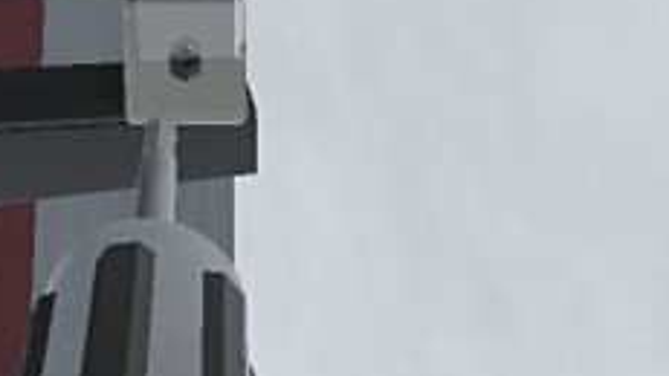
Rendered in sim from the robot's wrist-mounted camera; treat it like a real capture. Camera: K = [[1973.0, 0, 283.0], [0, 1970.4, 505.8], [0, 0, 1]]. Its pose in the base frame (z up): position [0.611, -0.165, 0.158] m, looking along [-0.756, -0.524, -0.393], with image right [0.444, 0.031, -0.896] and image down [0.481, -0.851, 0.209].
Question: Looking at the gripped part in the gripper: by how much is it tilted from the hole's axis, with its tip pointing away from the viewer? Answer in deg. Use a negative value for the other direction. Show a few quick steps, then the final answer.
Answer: If it were straight, the gripped part would be seen about 18° from end-on
It's seen about 19° from end-on
Its tail end leans 19 - 18 = 1° away from the viewer, so its tip points toward the viewer
So: -1

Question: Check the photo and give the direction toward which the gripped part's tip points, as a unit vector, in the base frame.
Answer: [-0.91, -0.03, -0.42]

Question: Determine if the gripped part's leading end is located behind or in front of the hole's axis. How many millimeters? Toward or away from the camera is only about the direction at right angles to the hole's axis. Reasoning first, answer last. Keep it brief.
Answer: Tip at [160, 131], hole at [185, 64]
Gap along the axis ≈ 11.8 mm
Pushed straight in, it lands at [163, 95]
Its miss has a component of 33.5 px away from the viewer
Scale that way ≈ 9.14 px/mm
Offset = 33.5 / 9.14 = 3.7 mm
So: Behind, 3.7 mm

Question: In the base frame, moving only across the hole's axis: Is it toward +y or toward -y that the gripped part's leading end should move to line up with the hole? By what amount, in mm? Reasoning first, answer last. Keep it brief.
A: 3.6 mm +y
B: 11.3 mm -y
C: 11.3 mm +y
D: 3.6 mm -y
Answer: Move to the right ≈ 2.0 mm, along [0.42, -0.07, -0.90]
Move away from the viewer ≈ -3.7 mm, along [0.01, -1.00, 0.08]
y: 2.0 × -0.07 + -3.7 × -1.0 = 3.6 mm
So: A

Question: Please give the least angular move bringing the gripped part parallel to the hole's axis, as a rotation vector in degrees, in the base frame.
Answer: [0, 0, 1]

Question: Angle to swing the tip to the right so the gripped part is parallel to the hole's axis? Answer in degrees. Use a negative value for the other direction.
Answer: 0

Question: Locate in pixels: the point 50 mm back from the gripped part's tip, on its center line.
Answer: [143, 341]

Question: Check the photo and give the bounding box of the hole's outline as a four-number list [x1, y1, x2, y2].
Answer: [169, 47, 201, 80]

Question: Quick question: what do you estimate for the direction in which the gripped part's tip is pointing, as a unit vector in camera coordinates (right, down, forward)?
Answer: [-0.03, -0.50, 0.86]

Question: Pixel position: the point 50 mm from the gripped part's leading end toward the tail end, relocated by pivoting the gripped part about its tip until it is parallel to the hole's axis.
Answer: [142, 332]
